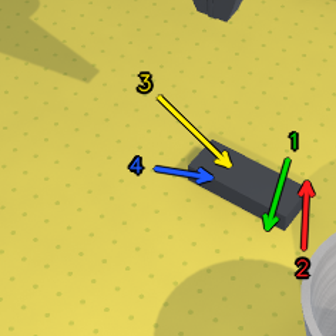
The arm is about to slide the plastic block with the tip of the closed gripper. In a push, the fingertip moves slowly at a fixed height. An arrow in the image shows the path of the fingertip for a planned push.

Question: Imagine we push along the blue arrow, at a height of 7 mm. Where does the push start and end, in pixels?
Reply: From (156, 168) to (210, 177)

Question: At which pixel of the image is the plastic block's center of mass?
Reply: (247, 184)

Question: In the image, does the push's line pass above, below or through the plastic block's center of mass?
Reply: Through it

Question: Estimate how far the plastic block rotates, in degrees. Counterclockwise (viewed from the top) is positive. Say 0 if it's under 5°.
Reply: 0
